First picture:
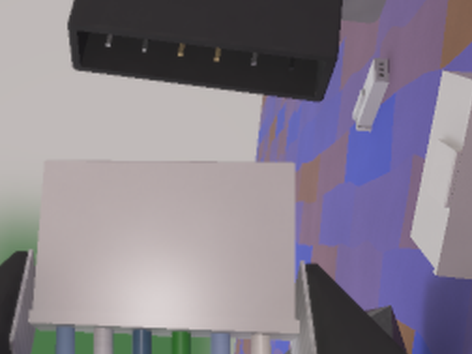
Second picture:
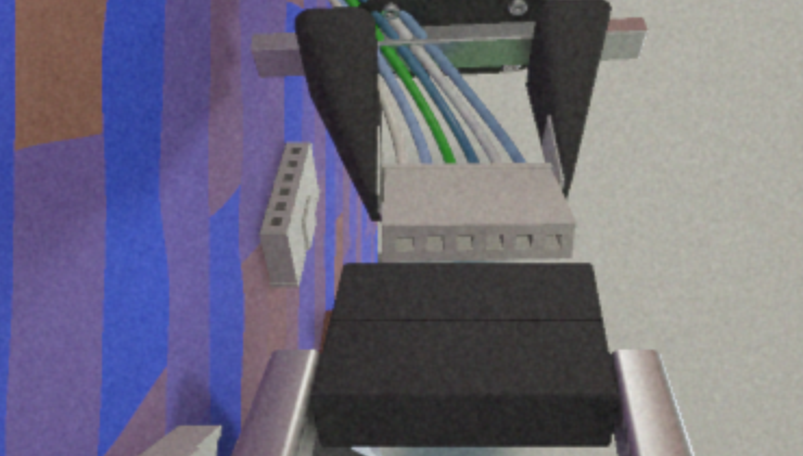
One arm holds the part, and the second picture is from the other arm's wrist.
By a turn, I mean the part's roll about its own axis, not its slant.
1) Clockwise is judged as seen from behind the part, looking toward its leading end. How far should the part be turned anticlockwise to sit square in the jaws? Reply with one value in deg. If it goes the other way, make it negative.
-4
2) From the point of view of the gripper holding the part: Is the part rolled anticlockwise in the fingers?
Yes
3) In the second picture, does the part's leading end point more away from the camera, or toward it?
Toward
